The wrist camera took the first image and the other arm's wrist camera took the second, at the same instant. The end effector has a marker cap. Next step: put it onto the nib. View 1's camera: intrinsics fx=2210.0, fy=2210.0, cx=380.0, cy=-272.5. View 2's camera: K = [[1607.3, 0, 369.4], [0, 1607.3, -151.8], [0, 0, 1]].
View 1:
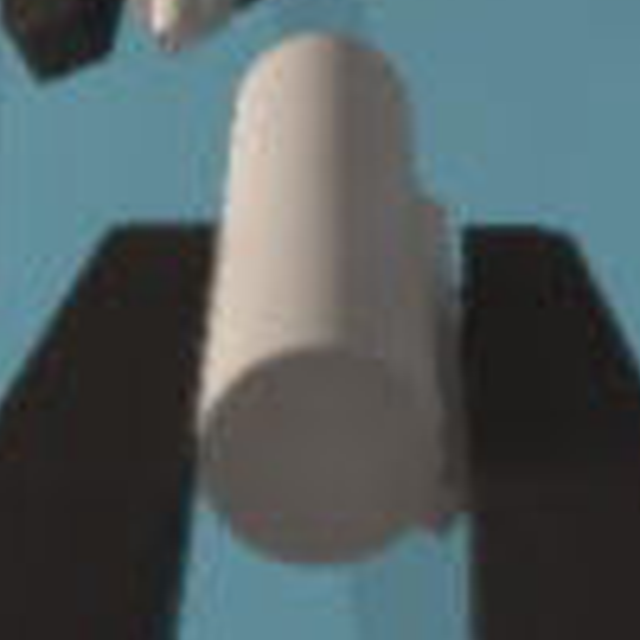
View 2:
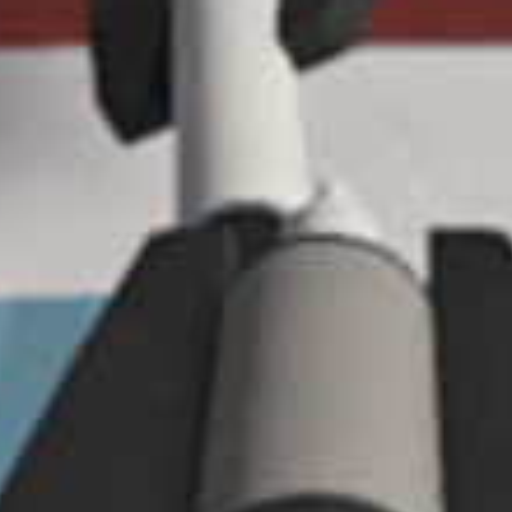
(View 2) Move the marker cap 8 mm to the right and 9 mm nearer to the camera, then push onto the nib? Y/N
No. Swing the marker cap's tail end 7° to the right and 8° further from the camera, pivoting on its leading end. Then make that move, and guide it straight on.
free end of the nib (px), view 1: (174, 41)
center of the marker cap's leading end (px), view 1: (324, 114)
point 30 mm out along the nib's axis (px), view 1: (125, 290)
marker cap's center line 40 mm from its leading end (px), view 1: (320, 385)
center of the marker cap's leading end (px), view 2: (244, 248)
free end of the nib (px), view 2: (331, 192)
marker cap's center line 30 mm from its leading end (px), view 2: (232, 52)
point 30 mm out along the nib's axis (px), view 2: (337, 33)
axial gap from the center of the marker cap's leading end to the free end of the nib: 3 mm
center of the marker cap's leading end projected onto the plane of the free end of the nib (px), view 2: (241, 270)
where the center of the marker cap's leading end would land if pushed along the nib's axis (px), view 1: (325, 90)
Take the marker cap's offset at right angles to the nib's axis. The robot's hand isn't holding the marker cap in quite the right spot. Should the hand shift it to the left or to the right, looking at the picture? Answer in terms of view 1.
It should shift it to the left.
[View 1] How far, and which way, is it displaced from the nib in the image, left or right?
12 mm right
